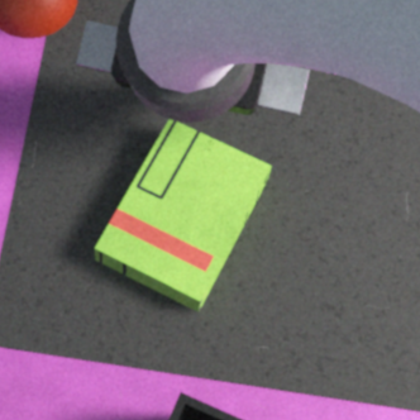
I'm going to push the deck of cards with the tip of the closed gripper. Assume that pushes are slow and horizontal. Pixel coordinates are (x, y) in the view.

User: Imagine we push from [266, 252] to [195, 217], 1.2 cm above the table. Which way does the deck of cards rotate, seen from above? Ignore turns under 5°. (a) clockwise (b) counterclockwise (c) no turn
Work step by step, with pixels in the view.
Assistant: In the view, it goes mostly left.
The center of mass is at [183, 212].
The push's line passes through the center of mass.
Pushing left, through the center of mass, slides it with almost no turn.
Answer: c
